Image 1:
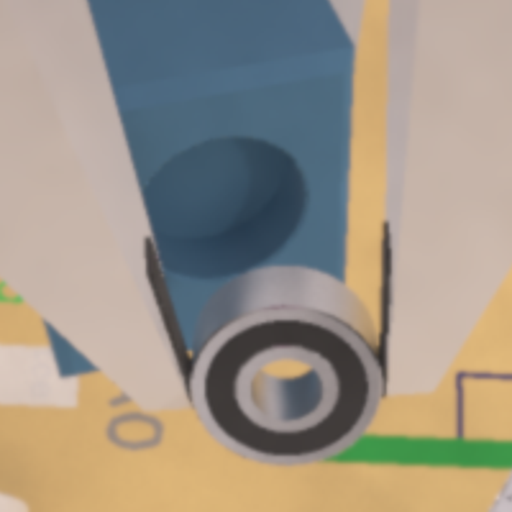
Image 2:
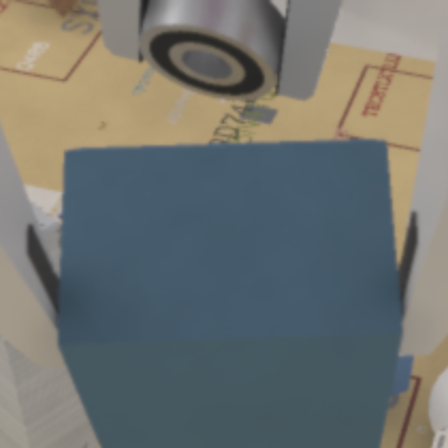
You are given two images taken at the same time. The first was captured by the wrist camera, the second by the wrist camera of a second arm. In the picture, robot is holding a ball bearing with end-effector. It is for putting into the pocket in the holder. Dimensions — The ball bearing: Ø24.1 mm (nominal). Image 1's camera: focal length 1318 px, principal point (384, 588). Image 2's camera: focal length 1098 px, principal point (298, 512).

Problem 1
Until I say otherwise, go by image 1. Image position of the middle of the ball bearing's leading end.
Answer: (285, 348)
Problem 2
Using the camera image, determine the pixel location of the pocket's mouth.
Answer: (223, 213)
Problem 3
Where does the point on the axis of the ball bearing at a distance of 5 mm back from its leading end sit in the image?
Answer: (286, 370)
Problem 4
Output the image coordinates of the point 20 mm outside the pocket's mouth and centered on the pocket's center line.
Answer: (263, 310)
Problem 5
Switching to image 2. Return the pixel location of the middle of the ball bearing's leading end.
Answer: (207, 64)
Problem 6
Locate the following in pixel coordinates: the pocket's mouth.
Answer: (210, 221)
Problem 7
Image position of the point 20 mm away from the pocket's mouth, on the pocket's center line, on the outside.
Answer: (208, 121)
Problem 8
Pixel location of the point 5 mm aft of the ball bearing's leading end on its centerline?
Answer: (214, 37)
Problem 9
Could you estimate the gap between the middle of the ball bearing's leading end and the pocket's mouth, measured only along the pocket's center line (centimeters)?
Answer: 2.99 cm
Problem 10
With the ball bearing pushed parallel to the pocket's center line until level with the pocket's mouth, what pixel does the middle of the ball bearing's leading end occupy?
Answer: (209, 212)
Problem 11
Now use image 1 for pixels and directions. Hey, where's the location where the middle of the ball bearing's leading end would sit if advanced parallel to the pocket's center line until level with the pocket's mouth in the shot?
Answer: (222, 199)
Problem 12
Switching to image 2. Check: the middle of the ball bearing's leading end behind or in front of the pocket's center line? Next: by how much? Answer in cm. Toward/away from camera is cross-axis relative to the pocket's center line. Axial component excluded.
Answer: in front, 0.26 cm
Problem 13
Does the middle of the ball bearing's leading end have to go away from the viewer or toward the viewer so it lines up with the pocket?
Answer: away
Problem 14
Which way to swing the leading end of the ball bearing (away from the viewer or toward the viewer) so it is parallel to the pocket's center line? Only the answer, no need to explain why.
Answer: toward
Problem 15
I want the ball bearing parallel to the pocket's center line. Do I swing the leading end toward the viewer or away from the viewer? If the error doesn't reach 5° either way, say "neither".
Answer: toward
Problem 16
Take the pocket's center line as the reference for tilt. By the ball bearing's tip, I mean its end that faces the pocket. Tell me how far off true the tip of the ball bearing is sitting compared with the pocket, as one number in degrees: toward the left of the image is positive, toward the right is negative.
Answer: 15.1°
